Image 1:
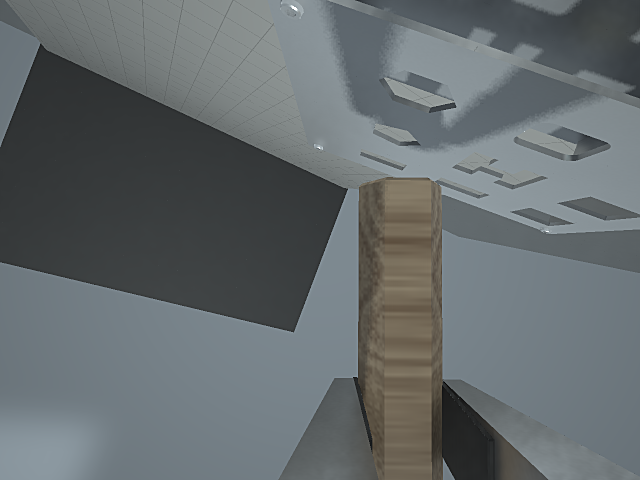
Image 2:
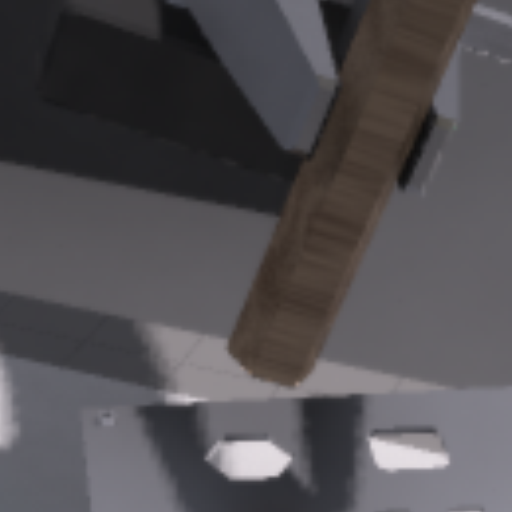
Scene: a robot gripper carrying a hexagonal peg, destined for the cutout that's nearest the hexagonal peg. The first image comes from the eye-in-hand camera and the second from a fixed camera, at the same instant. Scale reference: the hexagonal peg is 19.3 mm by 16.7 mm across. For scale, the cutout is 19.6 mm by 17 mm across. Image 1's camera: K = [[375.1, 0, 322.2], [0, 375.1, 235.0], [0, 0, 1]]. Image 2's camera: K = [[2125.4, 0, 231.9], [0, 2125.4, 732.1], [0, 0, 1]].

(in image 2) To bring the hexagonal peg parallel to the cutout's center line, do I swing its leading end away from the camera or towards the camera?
away
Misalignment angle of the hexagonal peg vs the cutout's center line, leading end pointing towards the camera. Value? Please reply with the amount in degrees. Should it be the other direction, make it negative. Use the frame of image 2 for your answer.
4
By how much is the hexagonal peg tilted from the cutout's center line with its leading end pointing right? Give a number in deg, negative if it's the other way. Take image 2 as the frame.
-20
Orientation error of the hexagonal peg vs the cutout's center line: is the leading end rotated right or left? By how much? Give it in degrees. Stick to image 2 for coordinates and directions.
20 deg left
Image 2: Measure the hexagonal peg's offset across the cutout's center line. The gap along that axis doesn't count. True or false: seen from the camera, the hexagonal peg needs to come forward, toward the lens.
True
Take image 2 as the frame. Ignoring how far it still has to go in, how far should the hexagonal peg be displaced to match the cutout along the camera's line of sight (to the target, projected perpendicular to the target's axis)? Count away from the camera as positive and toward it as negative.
-1.5 mm
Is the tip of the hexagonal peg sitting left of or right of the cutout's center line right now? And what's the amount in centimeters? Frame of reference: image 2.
0.34 cm right
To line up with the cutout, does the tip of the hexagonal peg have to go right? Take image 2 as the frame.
no
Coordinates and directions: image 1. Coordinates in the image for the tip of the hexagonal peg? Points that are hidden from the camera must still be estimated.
(400, 183)
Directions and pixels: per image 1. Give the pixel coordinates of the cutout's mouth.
(417, 93)
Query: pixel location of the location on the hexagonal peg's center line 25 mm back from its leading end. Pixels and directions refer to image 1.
(400, 291)
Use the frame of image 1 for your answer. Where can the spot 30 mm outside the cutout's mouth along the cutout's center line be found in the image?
(373, 211)
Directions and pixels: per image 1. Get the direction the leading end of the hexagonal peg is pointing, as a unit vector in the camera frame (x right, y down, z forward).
[0.01, -1.00, 0.04]
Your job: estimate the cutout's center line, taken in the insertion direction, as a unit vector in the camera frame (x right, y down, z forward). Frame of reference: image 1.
[0.35, -0.94, 0.01]
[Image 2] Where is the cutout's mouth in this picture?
(249, 456)
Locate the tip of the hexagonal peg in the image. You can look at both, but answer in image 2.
(267, 364)
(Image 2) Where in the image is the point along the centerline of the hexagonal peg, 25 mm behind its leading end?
(312, 259)
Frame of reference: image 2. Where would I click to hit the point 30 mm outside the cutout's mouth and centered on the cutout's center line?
(252, 332)
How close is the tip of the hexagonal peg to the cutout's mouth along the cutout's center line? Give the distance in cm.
2.18 cm
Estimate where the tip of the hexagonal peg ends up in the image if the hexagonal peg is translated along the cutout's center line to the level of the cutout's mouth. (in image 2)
(265, 452)
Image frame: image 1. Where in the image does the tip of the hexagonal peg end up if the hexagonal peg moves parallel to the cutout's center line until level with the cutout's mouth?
(432, 96)
